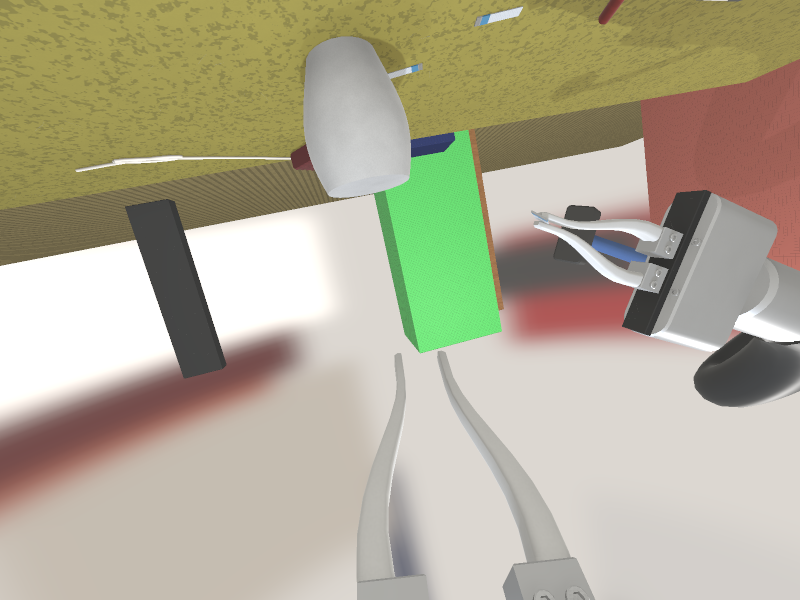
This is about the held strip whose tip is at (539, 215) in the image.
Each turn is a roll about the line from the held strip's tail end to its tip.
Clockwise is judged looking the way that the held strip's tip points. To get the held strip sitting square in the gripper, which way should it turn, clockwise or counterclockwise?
clockwise
